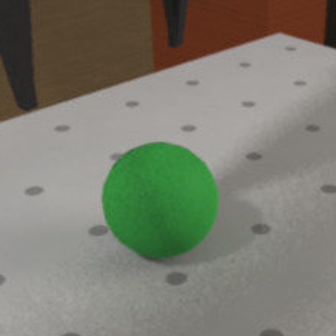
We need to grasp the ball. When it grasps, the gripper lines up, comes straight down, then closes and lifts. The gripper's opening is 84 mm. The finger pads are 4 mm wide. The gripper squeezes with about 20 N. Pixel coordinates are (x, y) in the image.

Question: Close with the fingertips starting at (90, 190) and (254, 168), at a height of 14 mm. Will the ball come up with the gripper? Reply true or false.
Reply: false
